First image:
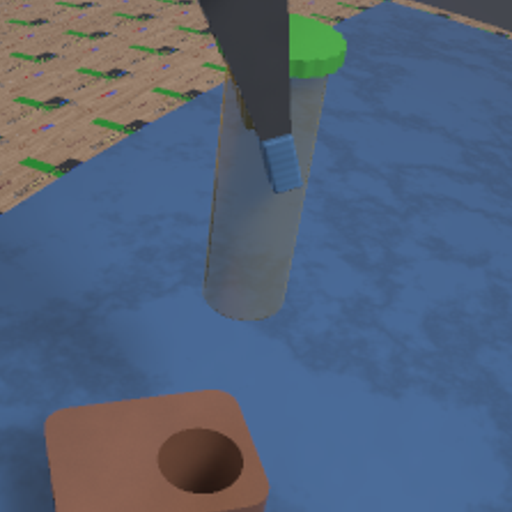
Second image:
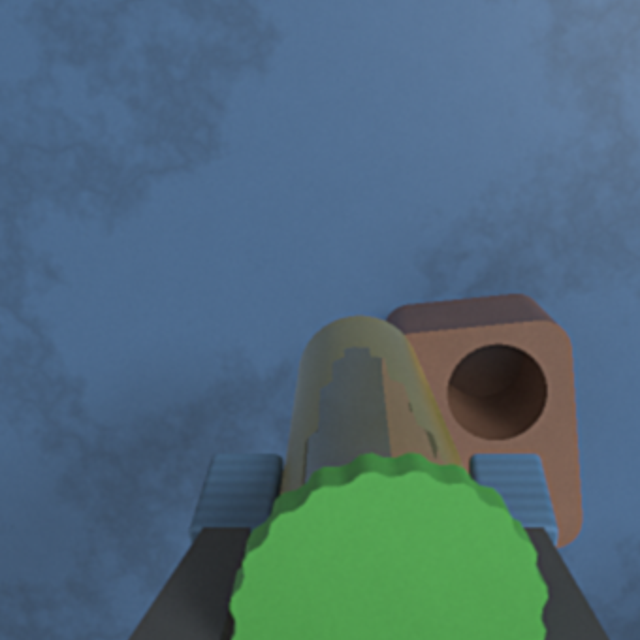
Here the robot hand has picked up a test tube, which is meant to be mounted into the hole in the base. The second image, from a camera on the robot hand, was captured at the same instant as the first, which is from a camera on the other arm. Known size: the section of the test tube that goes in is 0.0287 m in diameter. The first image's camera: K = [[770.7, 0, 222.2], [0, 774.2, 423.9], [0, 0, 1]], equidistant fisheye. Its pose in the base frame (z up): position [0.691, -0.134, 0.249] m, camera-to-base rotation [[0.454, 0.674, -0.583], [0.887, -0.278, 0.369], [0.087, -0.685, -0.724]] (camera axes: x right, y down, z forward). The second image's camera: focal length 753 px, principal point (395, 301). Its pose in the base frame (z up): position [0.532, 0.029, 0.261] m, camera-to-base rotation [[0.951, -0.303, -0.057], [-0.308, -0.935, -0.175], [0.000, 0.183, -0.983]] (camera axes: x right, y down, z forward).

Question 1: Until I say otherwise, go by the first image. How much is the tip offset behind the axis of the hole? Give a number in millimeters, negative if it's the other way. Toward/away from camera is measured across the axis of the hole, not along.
42.3
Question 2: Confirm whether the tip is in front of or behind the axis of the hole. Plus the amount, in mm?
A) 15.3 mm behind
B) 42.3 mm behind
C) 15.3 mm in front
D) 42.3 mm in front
B
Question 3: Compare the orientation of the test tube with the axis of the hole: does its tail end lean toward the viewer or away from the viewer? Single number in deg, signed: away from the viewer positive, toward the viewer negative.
-5
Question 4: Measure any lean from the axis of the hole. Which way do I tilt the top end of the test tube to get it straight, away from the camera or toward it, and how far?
Away from the camera, 5 degrees
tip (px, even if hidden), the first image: (243, 294)
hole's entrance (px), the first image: (200, 459)
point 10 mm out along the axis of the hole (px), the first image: (202, 440)
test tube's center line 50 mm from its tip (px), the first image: (261, 175)
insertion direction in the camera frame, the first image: [-0.09, 0.68, 0.72]
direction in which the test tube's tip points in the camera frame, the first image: [-0.09, 0.62, 0.78]
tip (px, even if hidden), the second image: (358, 373)
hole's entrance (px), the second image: (497, 392)
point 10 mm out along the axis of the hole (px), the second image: (502, 403)
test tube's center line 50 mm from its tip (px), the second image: (369, 454)
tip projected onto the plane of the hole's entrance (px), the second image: (365, 334)
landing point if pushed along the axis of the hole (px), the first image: (232, 379)
